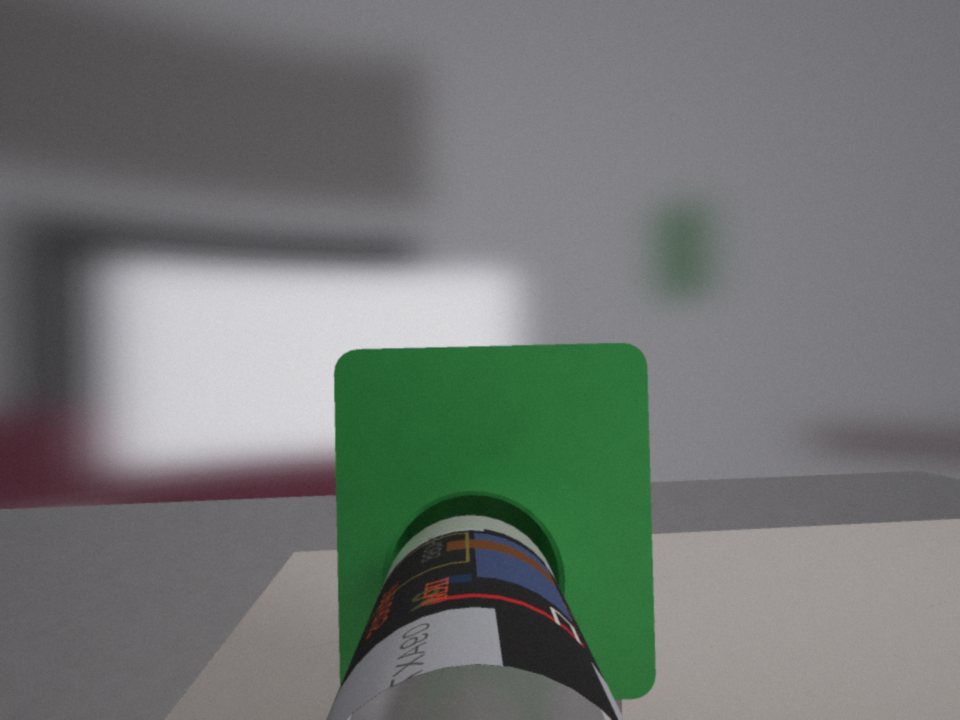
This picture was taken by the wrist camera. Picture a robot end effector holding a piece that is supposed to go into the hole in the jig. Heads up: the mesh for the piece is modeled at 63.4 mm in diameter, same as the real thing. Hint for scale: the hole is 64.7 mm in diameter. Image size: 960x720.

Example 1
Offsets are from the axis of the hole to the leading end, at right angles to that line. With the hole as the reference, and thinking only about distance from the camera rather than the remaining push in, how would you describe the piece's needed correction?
Closer to the camera
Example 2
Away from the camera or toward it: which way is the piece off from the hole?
away
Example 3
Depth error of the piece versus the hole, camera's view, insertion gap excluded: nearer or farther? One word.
farther
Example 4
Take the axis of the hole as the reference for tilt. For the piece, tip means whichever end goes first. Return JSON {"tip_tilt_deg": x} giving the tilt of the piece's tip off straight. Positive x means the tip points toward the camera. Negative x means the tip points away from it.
{"tip_tilt_deg": -2.7}
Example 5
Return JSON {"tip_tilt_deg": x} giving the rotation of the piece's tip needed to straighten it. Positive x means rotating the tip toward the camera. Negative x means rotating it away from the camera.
{"tip_tilt_deg": 2.7}
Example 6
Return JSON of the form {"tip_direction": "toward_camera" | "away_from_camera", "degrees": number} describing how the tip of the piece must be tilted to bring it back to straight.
{"tip_direction": "toward_camera", "degrees": 2.7}
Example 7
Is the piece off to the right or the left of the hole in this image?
The left
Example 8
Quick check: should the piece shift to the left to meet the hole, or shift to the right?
It should shift to the right.
